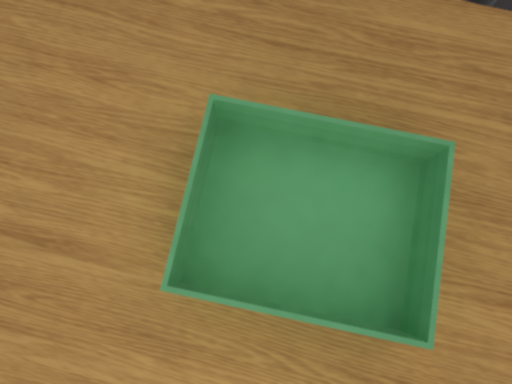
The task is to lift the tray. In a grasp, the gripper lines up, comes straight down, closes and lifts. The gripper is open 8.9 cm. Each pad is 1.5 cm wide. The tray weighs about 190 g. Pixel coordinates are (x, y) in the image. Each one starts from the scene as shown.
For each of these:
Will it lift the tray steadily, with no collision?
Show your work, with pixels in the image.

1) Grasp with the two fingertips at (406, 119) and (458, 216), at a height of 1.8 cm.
Way in: clear.
The fingers overlap it by 3.2 cm from their tips.
They meet a corner or a slope.
That's too steep for friction to hold.
Answer: No.

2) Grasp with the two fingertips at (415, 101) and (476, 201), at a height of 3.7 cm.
Way in: clear.
The fingers overlap it by 1.4 cm from their tips.
They meet a corner or a slope.
That's too steep for friction to hold.
Answer: No.

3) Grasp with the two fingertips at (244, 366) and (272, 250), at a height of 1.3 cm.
Way in: clear.
The fingers overlap it by 3.8 cm from their tips.
Width at the pads: 0.4 cm
Once gripped, the pads press on it head-on.
Weight: about 190 g
Center of mass: (307, 219), 7.6 cm horizontally from the middle of where it's gripped
The pads can hold that.
Answer: Yes.

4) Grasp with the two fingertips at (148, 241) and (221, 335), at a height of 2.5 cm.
Way in: clear.
The fingers overlap it by 2.5 cm from their tips.
They meet a corner or a slope.
That's too steep for friction to hold.
Answer: No.

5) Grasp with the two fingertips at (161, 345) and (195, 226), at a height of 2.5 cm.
Way in: a finger hits the tray at (182, 211).
Answer: No.

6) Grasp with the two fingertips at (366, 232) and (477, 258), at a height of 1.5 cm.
Way in: clear.
The fingers overlap it by 3.6 cm from their tips.
Width at the pads: 0.3 cm
Once gripped, the pads press on it head-on.
Weight: about 190 g
Center of mass: (307, 219), 9.1 cm horizontally from the middle of where it's gripped
The pads can hold that.
Answer: Yes.

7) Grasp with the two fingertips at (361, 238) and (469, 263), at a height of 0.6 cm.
Way in: clear.
The fingers overlap it by 4.4 cm from their tips.
Width at the pads: 0.3 cm
Once gripped, the pads press on it head-on.
Weight: about 190 g
Center of mass: (307, 219), 9.1 cm horizontally from the middle of where it's gripped
The pads can hold that.
Answer: Yes.

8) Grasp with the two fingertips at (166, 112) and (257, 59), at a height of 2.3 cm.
Way in: clear.
Between the pads: nothing. They close 1.1 cm to the side of it.
Answer: No.
